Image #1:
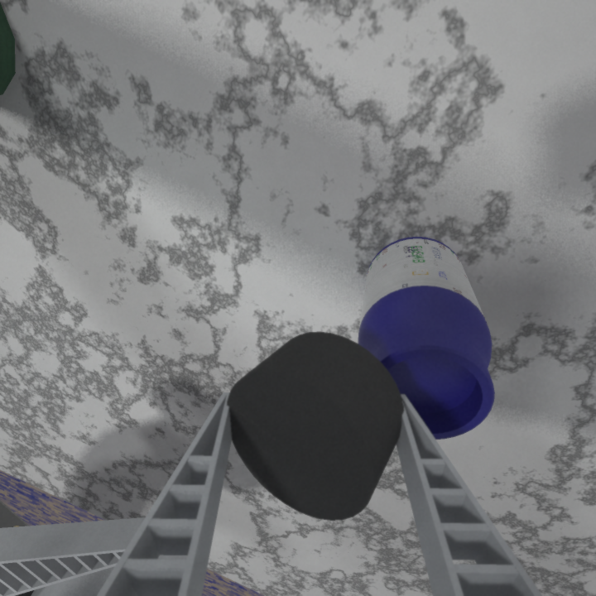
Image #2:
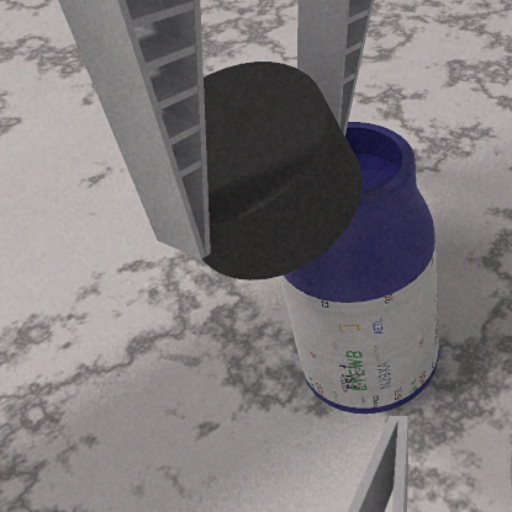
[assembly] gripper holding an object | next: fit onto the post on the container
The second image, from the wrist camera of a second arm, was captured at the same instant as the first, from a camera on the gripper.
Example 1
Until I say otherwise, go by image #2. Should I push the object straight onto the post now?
No. Tilt the object's back end 15° right and 12° to the far side, pivoting on its leading end. Shift the object 21.8 mm right and 24.6 mm to the far side. Then push it straight on.
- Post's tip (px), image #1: (427, 397)
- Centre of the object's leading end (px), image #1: (333, 397)
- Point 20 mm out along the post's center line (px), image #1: (433, 442)
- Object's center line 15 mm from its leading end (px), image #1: (312, 422)
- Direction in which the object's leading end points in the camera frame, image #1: [0.51, -0.33, 0.79]
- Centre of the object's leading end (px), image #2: (274, 199)
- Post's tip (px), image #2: (344, 160)
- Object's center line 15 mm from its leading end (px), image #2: (251, 167)
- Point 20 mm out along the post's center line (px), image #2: (337, 106)
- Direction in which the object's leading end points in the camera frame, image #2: [0.24, 0.52, 0.82]
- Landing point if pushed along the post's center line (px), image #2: (280, 224)
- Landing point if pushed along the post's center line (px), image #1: (336, 379)
